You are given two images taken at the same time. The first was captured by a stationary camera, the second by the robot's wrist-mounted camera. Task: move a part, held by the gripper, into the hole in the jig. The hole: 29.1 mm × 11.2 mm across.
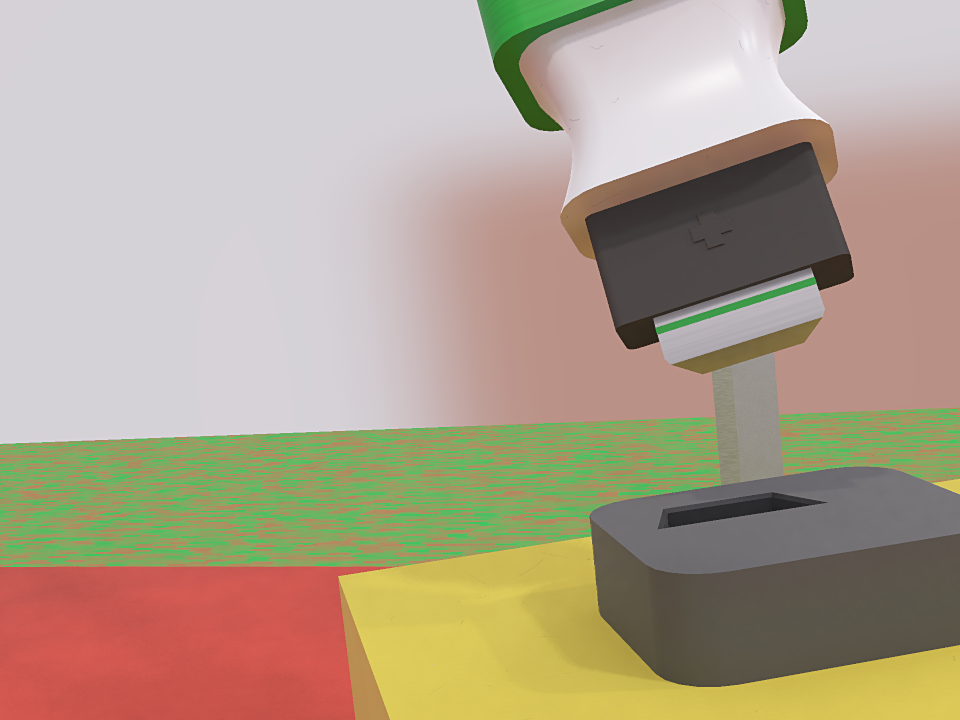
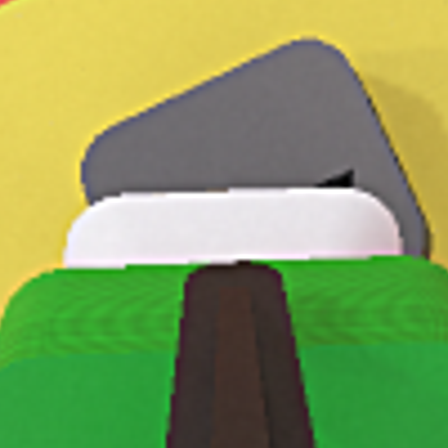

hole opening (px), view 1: [730, 508]
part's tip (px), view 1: [749, 350]
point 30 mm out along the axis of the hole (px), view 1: [716, 340]
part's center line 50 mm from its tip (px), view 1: [673, 107]
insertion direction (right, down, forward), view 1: [0.10, 0.99, 0.14]
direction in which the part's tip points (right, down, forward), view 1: [0.21, 0.90, -0.37]
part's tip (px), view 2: [231, 217]
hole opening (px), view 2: [292, 231]
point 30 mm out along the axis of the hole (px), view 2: [260, 216]
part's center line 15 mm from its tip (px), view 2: [233, 251]
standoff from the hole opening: 27.9 mm
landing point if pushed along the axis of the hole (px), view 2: [264, 231]
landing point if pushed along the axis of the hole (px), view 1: [762, 506]
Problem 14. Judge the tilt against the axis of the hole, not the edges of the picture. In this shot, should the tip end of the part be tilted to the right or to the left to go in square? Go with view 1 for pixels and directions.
It should be tilted to the left.
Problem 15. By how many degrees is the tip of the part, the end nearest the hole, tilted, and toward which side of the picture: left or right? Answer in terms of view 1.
12° to the right
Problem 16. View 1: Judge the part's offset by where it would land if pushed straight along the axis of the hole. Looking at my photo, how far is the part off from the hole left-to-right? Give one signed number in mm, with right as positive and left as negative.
+5.5 mm
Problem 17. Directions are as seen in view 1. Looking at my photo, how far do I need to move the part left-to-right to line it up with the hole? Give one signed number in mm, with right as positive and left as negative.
-5.5 mm
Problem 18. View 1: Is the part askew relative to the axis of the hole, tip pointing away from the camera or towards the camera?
towards
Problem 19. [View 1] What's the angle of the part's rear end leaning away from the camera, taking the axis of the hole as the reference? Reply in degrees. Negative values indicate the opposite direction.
28
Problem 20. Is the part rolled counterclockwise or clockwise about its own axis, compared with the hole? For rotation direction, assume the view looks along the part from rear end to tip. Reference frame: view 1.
clockwise
